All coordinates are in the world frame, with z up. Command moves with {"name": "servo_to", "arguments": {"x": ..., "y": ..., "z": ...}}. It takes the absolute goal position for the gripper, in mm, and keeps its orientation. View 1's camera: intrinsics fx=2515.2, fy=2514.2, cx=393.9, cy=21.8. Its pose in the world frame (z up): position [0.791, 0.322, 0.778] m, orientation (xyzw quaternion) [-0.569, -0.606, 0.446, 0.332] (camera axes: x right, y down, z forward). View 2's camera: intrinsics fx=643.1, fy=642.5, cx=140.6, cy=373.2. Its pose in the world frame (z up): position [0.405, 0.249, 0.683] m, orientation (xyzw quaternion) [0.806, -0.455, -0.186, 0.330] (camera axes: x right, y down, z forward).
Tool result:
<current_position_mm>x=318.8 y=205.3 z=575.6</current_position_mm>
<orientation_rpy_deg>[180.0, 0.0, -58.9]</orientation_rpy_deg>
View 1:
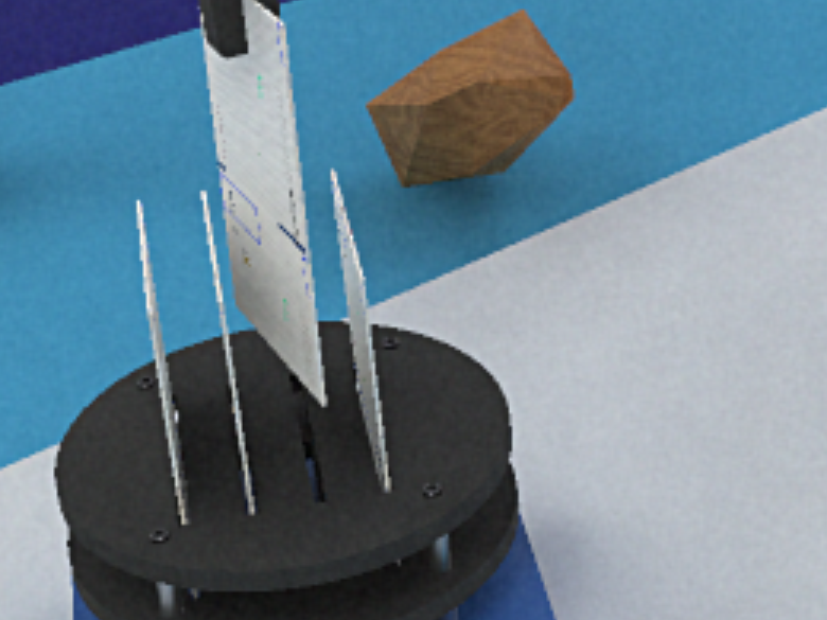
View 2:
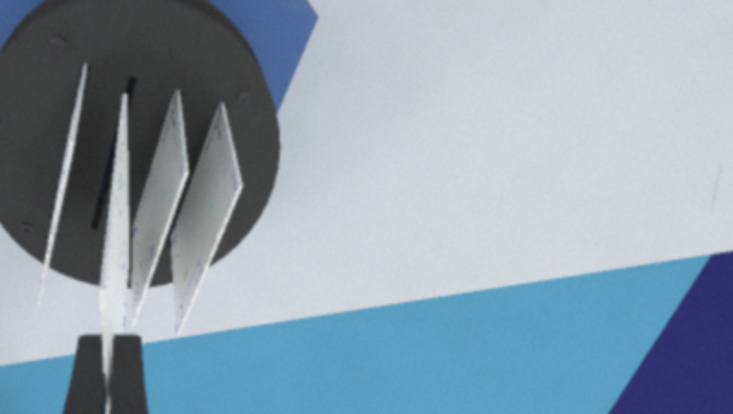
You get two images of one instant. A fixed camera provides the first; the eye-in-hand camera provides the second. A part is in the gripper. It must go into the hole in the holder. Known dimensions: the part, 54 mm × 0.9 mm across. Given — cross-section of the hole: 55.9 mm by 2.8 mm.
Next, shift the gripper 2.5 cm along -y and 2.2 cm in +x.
{"name": "servo_to", "arguments": {"x": 340.8, "y": 180.3, "z": 575.6}}
